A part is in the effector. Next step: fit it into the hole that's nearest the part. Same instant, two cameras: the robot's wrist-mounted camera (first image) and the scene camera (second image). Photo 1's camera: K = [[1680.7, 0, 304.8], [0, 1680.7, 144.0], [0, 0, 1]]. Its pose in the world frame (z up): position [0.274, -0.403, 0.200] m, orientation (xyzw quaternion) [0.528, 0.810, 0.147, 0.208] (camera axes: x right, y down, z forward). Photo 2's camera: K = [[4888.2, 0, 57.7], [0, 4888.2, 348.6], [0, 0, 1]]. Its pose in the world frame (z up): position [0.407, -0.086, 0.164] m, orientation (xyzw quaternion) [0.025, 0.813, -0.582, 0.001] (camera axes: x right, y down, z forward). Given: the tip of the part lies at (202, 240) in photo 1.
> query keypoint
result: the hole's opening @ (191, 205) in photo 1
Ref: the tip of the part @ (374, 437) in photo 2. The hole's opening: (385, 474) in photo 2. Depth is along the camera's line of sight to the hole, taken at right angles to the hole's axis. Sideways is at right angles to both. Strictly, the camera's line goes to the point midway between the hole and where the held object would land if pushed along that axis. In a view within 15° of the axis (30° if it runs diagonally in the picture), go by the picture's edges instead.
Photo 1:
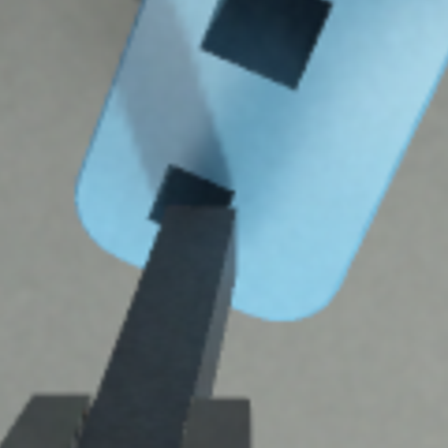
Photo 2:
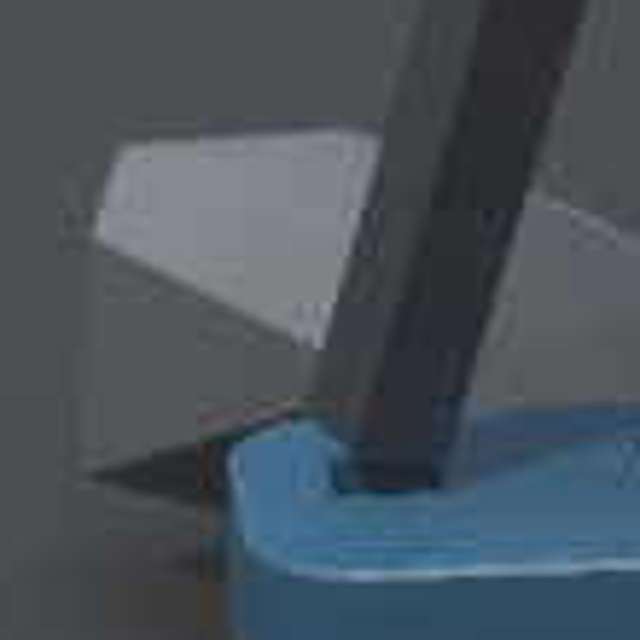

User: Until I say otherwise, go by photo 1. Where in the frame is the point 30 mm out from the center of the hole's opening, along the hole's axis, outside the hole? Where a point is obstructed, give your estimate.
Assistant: (115, 360)
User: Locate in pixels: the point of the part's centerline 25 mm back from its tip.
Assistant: (179, 319)
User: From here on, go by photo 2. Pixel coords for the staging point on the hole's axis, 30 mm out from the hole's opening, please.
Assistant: (381, 64)
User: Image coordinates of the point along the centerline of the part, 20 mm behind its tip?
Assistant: (452, 175)
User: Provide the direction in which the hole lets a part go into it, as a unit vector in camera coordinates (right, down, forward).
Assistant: [0.03, 0.95, 0.32]
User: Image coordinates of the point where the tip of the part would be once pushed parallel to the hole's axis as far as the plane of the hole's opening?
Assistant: (375, 488)
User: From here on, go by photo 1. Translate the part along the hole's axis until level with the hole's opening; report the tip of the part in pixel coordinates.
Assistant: (210, 222)
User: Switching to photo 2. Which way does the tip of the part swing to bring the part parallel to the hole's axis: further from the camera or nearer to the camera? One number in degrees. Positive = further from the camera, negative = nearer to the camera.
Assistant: -2
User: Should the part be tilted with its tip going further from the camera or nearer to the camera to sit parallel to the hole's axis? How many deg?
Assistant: 2° nearer
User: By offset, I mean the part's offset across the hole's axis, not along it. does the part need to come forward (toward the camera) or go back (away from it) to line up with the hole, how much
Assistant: back, 2.8 mm
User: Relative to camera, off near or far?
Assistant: Near
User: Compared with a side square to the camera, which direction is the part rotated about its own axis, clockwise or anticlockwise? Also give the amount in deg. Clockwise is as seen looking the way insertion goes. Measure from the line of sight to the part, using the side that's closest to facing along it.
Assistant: 33° anticlockwise
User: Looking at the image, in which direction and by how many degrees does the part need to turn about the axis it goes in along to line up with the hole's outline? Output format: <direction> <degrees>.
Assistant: clockwise 22
